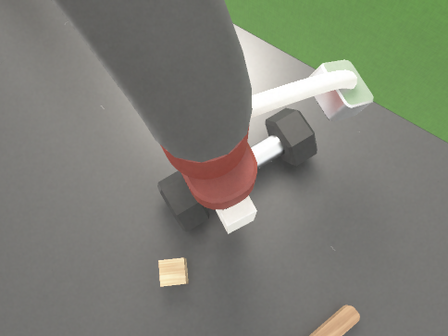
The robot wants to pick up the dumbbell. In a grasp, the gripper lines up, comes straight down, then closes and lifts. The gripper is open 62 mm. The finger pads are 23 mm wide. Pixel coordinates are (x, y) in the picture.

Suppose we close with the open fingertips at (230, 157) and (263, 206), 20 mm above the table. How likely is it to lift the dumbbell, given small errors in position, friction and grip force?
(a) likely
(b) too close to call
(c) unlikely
a
